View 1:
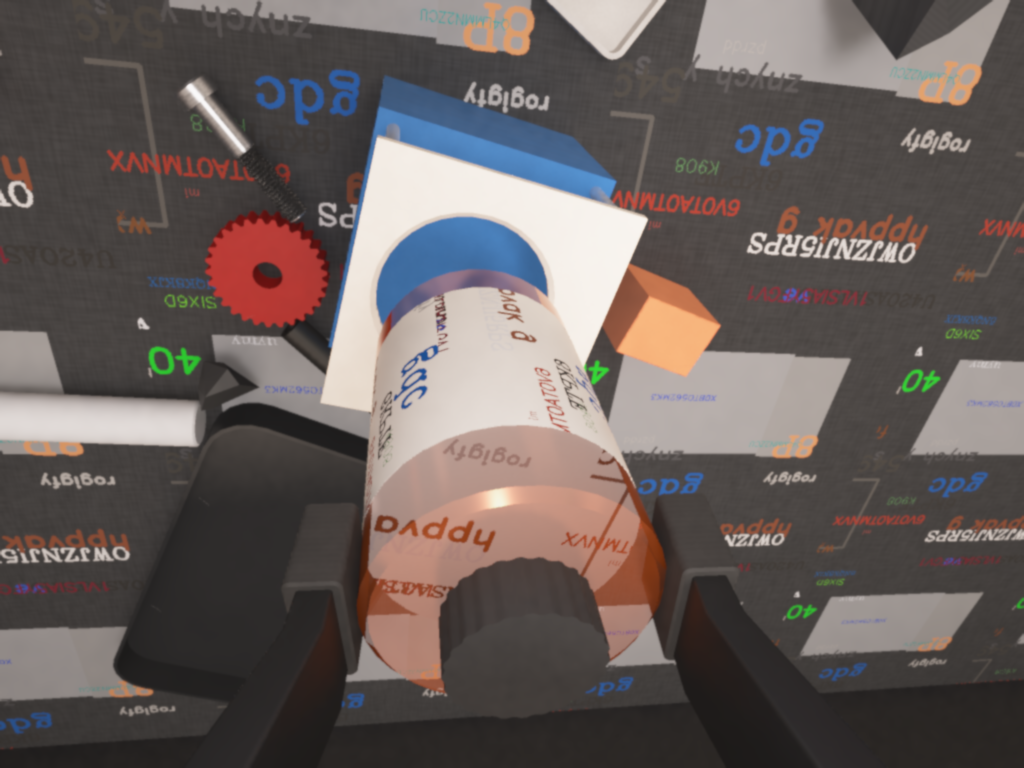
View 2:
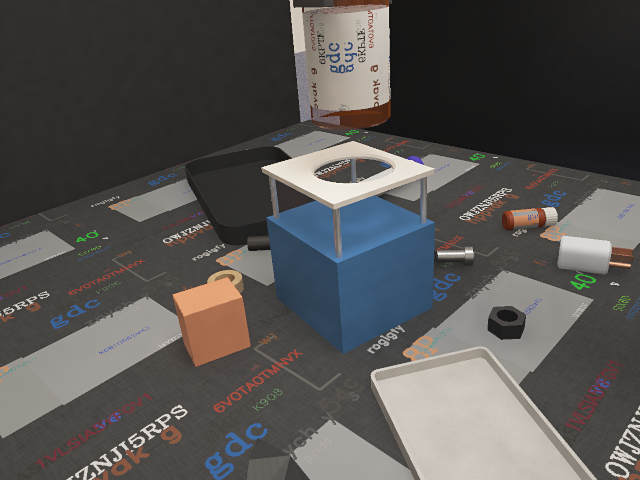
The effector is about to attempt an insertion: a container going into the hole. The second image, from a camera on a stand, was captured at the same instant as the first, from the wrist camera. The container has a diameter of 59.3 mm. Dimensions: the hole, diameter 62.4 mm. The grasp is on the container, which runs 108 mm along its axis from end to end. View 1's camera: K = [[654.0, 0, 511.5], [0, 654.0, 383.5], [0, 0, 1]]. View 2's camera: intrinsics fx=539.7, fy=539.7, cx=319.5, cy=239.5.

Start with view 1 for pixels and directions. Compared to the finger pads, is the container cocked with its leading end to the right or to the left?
left

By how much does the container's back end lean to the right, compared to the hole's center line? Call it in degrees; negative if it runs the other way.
0

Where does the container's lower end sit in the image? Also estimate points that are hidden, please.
(473, 356)

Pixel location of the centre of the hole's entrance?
(464, 303)

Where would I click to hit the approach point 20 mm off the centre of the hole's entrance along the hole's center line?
(468, 329)

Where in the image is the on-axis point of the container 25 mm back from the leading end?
(481, 401)

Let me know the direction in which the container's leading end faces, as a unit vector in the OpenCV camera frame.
[-0.13, -0.54, 0.83]

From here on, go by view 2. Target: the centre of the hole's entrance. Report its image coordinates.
(353, 167)

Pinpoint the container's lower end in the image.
(350, 119)

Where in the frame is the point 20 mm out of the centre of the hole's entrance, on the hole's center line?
(352, 142)

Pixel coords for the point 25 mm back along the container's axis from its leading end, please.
(349, 85)

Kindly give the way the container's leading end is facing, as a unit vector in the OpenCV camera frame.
[0.08, 0.89, 0.46]

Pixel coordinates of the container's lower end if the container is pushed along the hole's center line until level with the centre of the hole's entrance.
(353, 167)

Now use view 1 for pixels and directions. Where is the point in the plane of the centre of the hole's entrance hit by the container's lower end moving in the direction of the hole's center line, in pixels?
(464, 303)
